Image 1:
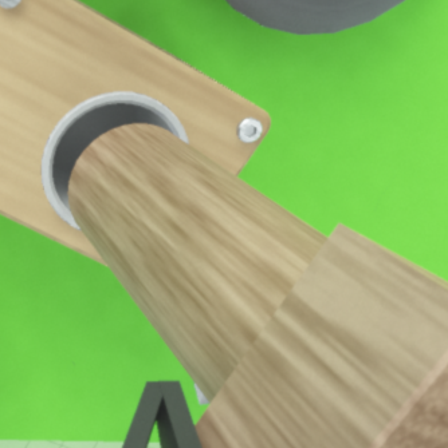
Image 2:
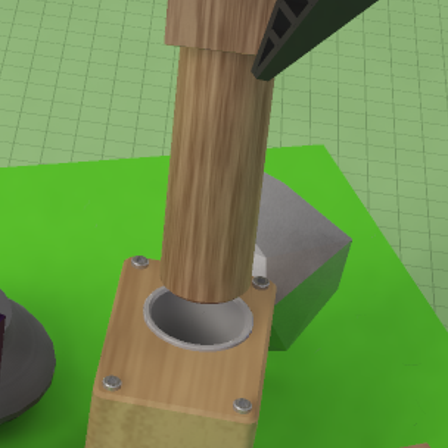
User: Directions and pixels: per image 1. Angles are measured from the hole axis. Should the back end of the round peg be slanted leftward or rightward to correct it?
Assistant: It should be slanted leftward.
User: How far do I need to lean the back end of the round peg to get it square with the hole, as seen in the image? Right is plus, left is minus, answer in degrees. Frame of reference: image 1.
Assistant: -5°
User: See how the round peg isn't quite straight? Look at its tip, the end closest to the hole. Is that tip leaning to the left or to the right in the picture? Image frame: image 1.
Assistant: Left
